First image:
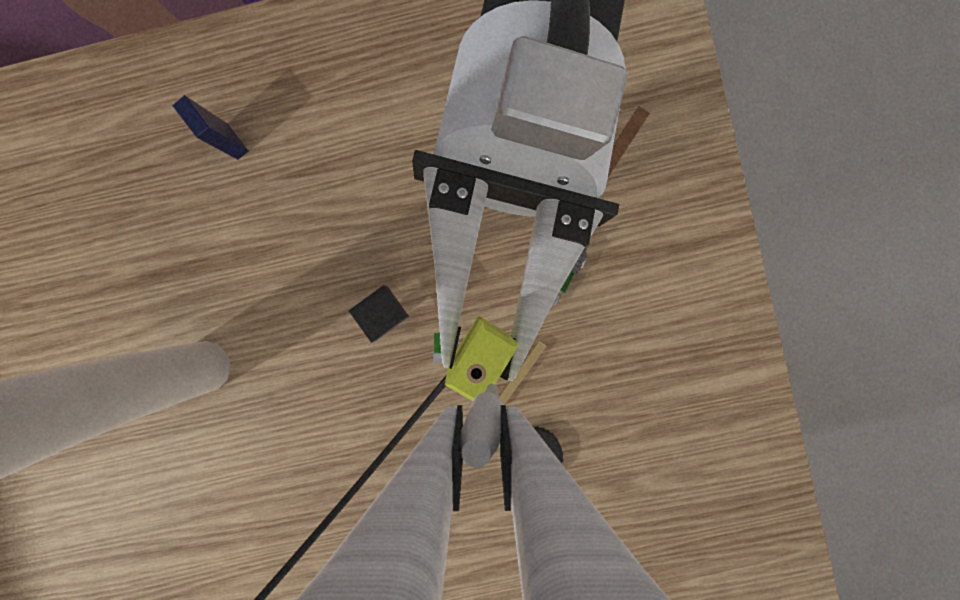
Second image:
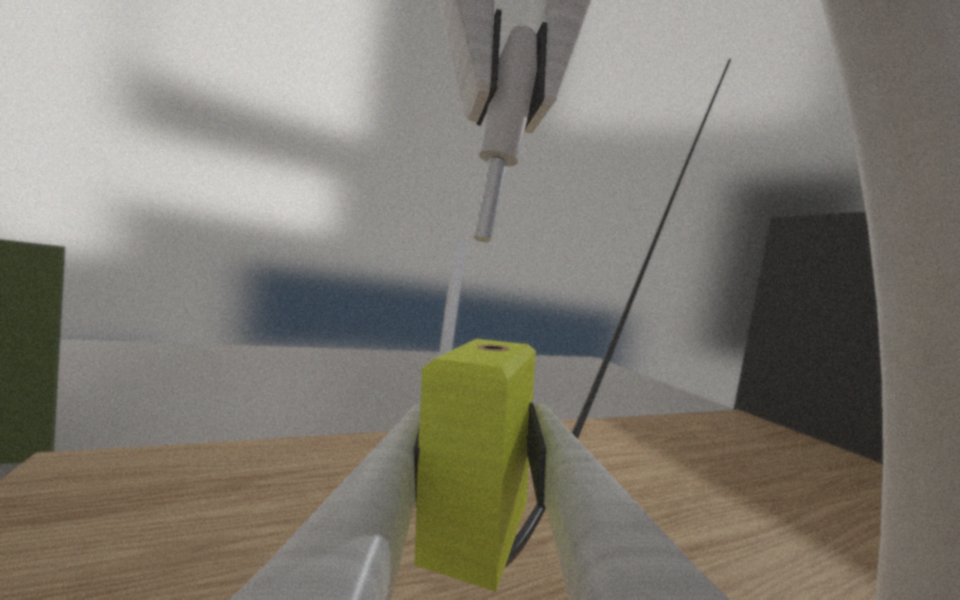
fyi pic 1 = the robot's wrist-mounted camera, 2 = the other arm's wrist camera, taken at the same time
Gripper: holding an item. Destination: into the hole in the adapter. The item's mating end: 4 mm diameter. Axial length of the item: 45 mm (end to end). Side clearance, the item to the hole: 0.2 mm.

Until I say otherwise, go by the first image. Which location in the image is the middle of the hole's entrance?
(476, 373)

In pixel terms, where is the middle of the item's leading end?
(492, 389)

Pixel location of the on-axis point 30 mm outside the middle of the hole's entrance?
(480, 396)

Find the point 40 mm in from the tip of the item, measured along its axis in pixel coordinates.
(478, 443)

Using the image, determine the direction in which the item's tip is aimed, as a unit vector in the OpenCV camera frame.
[0.10, -0.04, 0.99]

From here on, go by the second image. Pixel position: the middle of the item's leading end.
(481, 241)

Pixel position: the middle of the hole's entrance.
(493, 347)

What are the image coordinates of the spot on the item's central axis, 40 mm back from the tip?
(518, 56)

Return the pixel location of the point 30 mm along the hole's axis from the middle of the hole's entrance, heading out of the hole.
(500, 212)

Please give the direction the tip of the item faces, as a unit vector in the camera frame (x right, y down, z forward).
[-0.20, 0.98, 0.02]

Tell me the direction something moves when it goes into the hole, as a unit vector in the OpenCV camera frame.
[-0.05, 1.00, 0.07]

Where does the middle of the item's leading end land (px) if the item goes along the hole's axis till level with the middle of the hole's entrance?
(476, 348)

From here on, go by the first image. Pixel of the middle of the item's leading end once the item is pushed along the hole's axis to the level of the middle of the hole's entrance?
(486, 372)

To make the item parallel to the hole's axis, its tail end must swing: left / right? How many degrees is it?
Right, 9 degrees

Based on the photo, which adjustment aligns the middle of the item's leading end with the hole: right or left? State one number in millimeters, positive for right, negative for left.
-4.0

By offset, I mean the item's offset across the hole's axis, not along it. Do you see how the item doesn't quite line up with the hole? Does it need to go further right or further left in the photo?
It needs to go further left.

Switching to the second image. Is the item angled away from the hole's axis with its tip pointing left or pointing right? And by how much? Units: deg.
Left, 9 degrees
